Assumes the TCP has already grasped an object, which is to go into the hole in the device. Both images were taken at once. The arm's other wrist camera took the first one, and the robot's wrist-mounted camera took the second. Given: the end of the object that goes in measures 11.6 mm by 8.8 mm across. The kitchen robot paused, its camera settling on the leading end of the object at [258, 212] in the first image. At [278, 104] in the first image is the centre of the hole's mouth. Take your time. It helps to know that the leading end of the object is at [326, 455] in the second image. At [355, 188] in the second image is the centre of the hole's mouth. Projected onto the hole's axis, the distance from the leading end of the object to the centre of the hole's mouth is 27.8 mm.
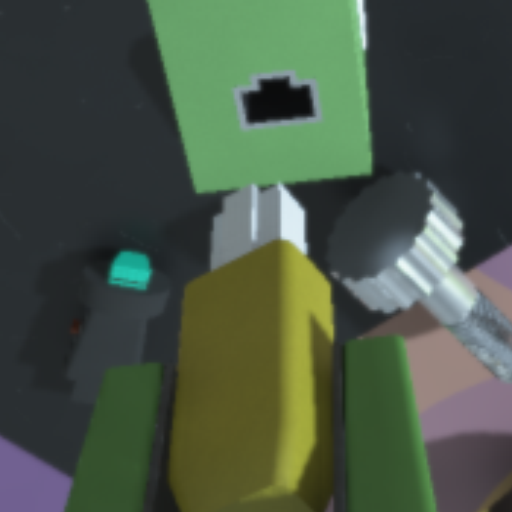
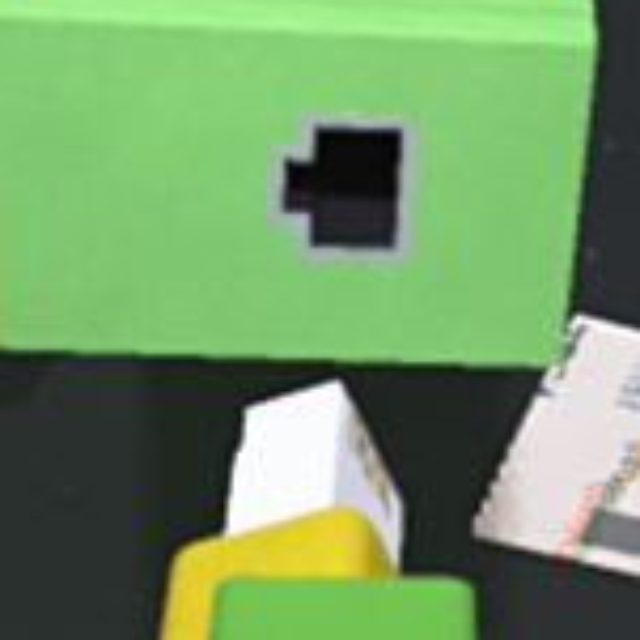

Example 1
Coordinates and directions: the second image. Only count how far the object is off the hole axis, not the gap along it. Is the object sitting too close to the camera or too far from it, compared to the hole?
Too far

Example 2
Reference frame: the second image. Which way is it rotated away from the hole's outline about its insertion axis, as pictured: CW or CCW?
CCW

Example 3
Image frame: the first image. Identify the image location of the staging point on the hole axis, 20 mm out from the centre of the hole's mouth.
[274, 181]

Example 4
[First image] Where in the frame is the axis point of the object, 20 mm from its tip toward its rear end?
[257, 314]

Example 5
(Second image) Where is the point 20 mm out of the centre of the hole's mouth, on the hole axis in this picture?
[345, 358]

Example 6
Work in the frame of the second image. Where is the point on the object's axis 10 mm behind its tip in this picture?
[317, 558]

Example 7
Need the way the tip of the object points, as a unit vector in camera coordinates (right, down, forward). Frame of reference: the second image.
[-0.06, -0.48, 0.87]

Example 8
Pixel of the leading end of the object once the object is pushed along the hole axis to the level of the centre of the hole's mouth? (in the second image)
[342, 207]

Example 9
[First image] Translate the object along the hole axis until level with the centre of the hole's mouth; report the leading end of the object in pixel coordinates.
[266, 101]

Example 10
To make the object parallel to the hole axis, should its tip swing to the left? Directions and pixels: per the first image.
No

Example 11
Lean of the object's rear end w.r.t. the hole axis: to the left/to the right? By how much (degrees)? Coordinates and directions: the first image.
2.2° right
